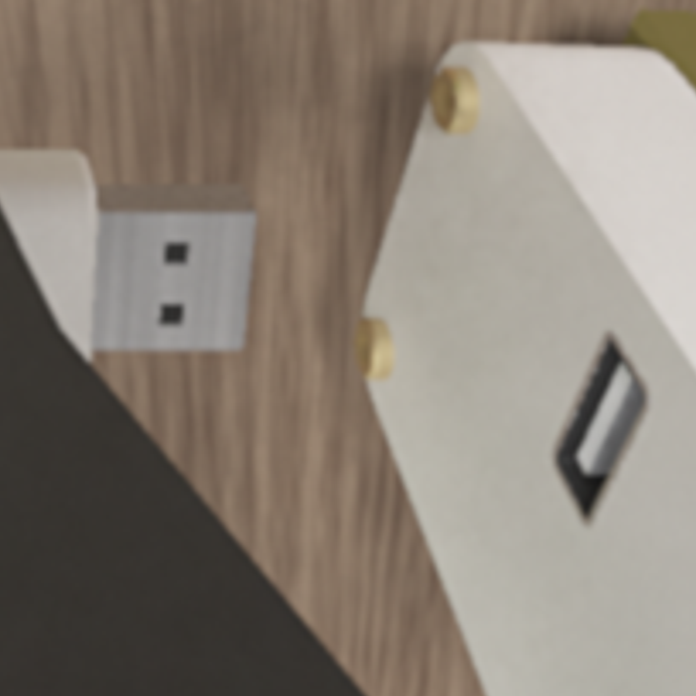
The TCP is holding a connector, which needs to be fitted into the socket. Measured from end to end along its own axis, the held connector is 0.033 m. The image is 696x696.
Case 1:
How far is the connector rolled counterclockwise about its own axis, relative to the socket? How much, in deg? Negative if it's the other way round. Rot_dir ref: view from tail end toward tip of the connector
11
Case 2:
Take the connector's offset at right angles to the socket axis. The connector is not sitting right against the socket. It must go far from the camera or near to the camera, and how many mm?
Near to the camera, by 10 mm.
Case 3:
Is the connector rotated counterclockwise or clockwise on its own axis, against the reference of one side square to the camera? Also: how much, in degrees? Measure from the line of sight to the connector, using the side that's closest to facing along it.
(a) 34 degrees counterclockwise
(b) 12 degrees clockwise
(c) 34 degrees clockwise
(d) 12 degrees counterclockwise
c
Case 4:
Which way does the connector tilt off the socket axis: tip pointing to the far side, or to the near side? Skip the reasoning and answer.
near side
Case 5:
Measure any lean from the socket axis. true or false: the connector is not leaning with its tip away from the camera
true
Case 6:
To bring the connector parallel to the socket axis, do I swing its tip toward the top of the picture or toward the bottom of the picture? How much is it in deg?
down, 2 degrees
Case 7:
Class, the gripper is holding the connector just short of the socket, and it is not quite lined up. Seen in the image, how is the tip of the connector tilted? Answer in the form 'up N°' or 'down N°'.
up 2°
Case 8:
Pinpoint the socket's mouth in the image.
[598, 429]
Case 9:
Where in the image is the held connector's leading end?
[242, 266]
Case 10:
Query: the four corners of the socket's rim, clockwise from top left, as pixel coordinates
[610, 334], [648, 397], [587, 523], [554, 458]
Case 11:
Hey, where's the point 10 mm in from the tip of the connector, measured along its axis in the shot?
[111, 266]
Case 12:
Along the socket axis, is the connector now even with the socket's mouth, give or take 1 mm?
no
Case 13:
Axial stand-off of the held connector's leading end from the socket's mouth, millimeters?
21 mm
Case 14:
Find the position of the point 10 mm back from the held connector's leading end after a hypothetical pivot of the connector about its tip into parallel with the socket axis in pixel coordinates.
[112, 262]
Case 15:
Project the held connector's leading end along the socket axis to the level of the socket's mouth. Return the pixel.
[512, 276]
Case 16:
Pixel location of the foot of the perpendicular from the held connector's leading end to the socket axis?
[291, 419]
